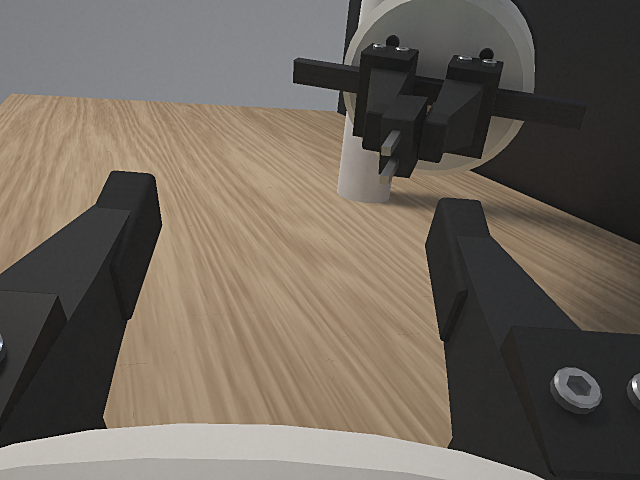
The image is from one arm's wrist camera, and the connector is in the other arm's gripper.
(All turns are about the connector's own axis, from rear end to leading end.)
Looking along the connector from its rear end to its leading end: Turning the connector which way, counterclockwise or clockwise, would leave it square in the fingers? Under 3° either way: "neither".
Counterclockwise

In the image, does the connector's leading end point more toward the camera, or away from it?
Toward

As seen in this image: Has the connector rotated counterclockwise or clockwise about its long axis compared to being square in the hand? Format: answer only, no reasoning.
Counterclockwise
